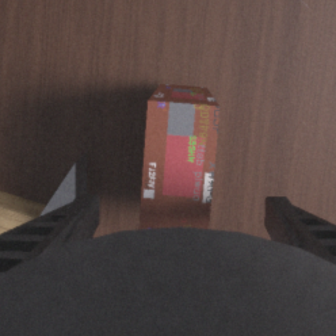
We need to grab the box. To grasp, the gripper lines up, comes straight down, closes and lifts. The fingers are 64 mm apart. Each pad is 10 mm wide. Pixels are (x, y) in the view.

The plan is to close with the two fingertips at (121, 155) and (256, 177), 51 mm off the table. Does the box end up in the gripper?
Yes
